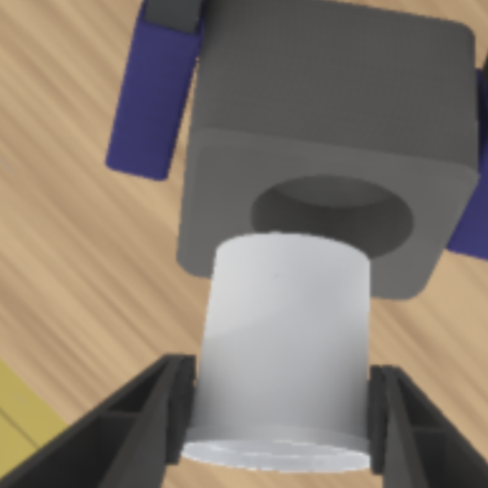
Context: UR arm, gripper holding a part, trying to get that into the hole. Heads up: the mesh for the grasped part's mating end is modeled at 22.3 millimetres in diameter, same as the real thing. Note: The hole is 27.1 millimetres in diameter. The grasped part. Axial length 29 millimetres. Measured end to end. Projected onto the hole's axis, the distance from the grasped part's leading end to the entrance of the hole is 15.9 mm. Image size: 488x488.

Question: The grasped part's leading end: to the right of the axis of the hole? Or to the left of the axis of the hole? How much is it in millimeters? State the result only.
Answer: 5.6 mm left
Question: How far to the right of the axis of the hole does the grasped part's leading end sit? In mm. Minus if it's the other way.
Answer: -5.6
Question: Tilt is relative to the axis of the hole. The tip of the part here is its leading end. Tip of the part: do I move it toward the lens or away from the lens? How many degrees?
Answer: Away from the lens, 12°
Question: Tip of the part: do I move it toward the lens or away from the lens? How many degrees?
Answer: Away from the lens, 12°
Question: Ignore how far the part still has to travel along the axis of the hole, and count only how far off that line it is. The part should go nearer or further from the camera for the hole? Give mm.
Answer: Further, 14.3 mm.
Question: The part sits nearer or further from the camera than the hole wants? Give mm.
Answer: Nearer, 14.3 mm.
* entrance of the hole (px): [332, 221]
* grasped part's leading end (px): [293, 259]
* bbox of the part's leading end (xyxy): [217, 233, 369, 282]
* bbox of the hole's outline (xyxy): [249, 175, 413, 262]
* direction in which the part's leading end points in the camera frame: [0.04, -0.95, 0.31]
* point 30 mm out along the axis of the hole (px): [323, 388]
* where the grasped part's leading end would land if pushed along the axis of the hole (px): [300, 170]
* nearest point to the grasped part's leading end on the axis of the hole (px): [327, 307]
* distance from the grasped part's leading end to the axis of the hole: 15.4 mm
